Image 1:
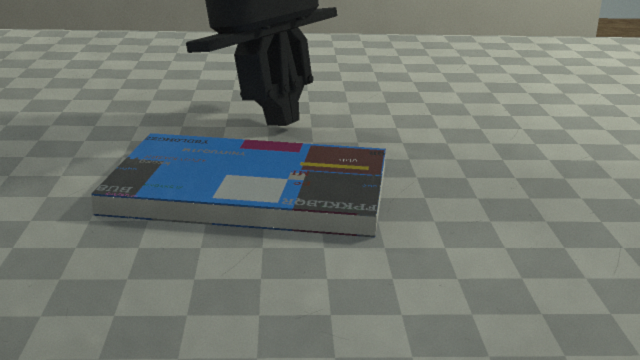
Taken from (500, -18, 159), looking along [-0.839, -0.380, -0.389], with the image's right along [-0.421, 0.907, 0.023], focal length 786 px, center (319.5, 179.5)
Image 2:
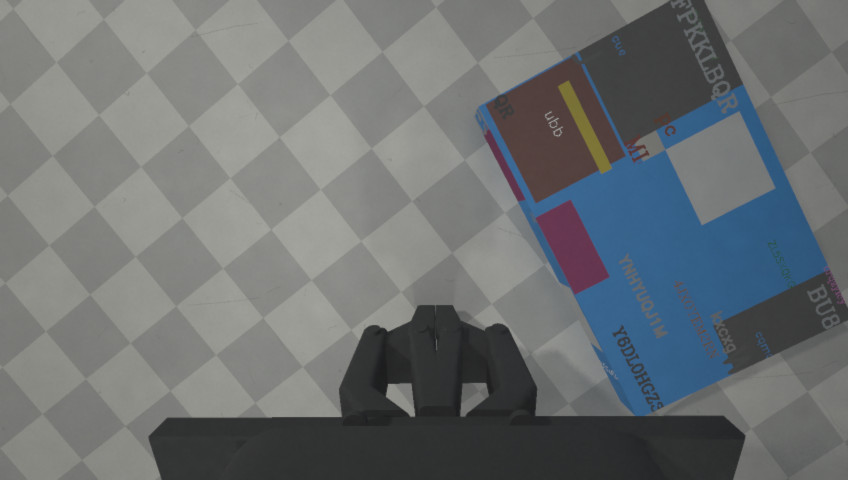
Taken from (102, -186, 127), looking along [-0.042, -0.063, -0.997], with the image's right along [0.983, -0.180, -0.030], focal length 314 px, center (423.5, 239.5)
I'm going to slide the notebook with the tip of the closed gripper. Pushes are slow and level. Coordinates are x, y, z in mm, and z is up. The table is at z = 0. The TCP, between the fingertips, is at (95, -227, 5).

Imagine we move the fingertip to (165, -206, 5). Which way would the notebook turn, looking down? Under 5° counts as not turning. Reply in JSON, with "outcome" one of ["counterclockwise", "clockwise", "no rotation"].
{"outcome": "no rotation"}

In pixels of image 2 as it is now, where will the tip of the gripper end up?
(604, 241)

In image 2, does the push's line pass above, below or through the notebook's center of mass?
Through it

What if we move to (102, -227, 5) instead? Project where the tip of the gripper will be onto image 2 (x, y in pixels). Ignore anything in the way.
(452, 319)
